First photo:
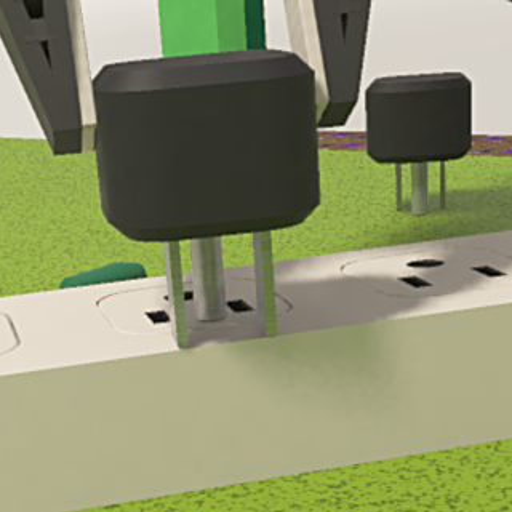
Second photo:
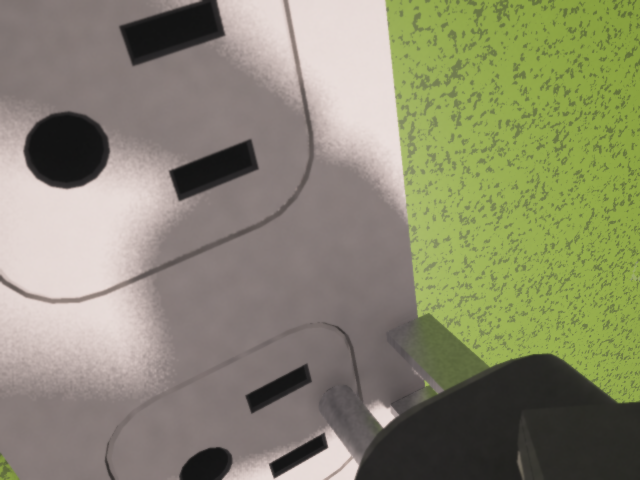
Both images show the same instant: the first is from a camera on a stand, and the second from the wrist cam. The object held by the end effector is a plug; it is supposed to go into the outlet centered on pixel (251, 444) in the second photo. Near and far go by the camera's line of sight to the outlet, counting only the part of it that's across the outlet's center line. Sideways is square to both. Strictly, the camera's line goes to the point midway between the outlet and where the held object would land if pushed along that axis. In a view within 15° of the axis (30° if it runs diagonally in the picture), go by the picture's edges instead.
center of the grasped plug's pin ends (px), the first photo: (218, 328)
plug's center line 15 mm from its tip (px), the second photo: (447, 462)
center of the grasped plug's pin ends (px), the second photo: (373, 378)
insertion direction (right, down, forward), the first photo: [0.08, 0.94, 0.34]
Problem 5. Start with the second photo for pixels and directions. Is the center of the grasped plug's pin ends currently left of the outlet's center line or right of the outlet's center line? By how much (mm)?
right, 16.6 mm
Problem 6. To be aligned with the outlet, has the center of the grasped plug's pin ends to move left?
yes
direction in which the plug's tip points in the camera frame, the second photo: [-0.47, -0.45, 0.76]
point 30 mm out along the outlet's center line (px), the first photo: (175, 110)
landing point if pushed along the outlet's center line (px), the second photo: (373, 377)
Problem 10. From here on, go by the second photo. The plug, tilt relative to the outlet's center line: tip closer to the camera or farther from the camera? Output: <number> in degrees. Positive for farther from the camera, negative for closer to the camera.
0
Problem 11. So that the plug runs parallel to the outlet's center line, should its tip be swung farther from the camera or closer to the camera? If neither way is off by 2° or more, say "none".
none
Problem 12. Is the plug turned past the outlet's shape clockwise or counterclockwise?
clockwise
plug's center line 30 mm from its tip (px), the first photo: (201, 118)
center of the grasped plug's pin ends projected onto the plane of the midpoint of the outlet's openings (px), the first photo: (218, 329)
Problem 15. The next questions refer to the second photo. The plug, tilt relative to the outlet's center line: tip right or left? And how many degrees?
0°
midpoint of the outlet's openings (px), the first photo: (191, 304)
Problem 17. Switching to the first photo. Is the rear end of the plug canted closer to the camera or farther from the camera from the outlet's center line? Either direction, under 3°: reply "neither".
neither
